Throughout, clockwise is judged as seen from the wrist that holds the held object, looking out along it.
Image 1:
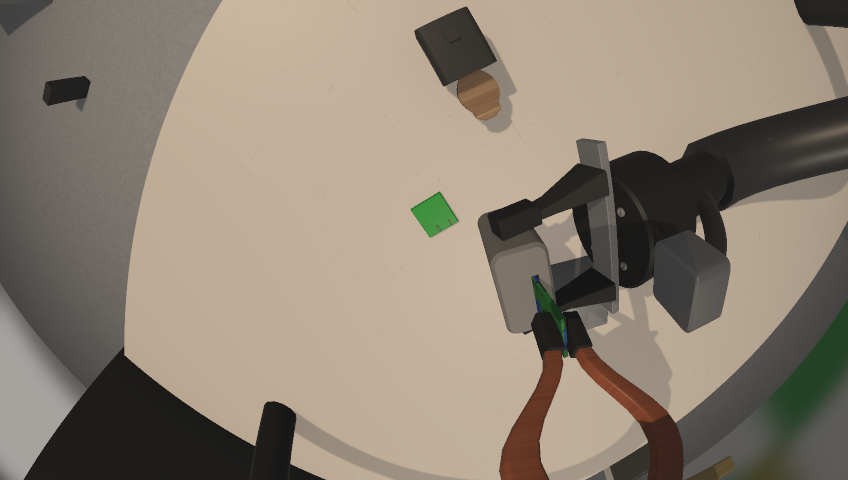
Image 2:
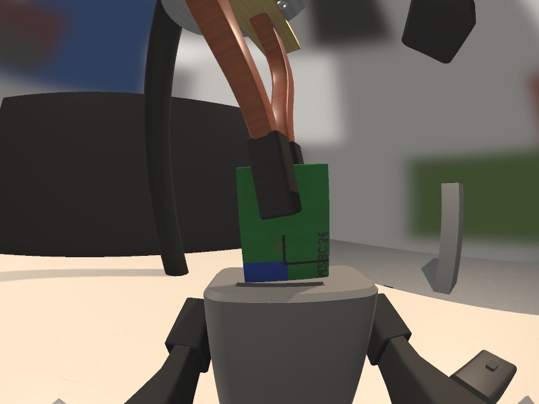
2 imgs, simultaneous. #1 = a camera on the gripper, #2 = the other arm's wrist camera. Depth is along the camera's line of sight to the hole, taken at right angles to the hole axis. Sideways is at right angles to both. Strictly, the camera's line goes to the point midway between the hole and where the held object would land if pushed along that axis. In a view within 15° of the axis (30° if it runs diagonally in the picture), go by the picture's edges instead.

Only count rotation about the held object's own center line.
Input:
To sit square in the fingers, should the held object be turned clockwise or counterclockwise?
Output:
Clockwise
